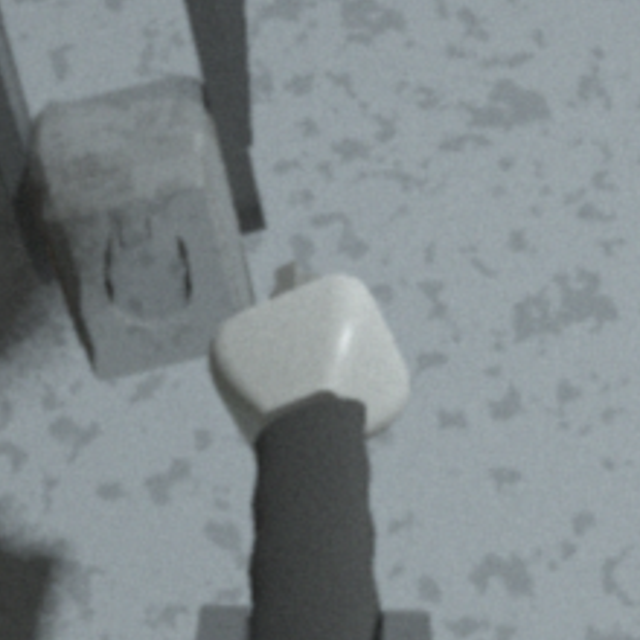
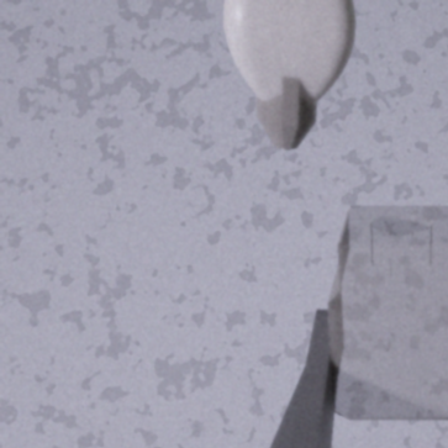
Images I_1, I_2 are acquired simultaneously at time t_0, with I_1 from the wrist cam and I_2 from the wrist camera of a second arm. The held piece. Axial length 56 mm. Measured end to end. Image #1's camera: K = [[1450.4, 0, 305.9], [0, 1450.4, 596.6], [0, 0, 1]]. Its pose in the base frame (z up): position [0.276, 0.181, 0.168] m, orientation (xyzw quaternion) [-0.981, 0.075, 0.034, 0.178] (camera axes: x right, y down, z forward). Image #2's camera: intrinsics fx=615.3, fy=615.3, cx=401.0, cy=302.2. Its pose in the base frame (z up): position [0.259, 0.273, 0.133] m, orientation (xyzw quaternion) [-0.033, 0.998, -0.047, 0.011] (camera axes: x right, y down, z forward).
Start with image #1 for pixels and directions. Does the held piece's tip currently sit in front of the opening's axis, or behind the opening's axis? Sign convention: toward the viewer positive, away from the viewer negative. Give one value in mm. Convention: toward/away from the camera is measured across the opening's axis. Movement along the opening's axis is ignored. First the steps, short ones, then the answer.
Image #1: tip at (308, 293), opening at (148, 287)
Image #2: tip at (285, 146), opening at (401, 222)
Let g be the gap along the axis, d the offset away from image #1's camera, and s the offset to the right in image #1
s ≈ 13.6 mm
In image #1 it looks 1.3 mm out along the axis: 0.45 g + 0.89 d - 0.1 s = 1.3
In image #2 it looks 9.0 mm out along the axis: 0.96 g + 0.29 d + 0.02 s = 9.0
Solving: g = 9.7 mm, d = -1.9 mm
=> +1.9
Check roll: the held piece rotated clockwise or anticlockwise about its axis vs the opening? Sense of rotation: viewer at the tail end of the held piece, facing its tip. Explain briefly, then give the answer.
Across its tip, its midline runs from (292, 299) to (323, 286)
Matched to the opening, that would run from (291, 296) to (324, 290)
So it's rolled about 13° anticlockwise
=> anticlockwise
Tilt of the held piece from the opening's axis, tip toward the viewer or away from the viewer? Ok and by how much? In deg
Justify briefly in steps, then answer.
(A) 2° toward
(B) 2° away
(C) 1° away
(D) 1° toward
If it were straight, the held piece would be seen about 28° from end-on
It's seen about 26° from end-on
Its tail end leans 28 - 26 = 2° toward the viewer, so its tip points away from the viewer
=> B
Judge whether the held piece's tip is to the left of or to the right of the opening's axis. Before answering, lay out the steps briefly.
Tip at (308, 293), opening at (148, 287)
Gap along the axis ≈ 9.7 mm
Pushed straight in, it lands at (295, 243)
Its miss has a component of 151.7 px to the right
Scale that way ≈ 11.11 px/mm
Offset = 151.7 / 11.11 = 13.7 mm
=> right
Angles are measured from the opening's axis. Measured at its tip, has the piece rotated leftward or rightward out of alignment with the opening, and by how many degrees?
Rightward, 6°
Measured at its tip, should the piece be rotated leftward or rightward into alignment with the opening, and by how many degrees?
Leftward, 6°
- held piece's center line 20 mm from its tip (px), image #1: (309, 416)
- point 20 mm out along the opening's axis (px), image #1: (157, 402)
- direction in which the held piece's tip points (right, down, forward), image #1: [0.00, -0.62, 0.79]
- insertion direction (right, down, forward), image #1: [-0.12, -0.62, 0.77]
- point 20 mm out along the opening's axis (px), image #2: (401, 52)
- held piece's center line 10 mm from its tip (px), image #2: (288, 56)
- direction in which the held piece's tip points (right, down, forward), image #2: [-0.11, 0.89, 0.44]
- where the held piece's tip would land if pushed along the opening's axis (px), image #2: (291, 224)
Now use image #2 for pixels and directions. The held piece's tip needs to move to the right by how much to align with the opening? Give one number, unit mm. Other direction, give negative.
+13.8
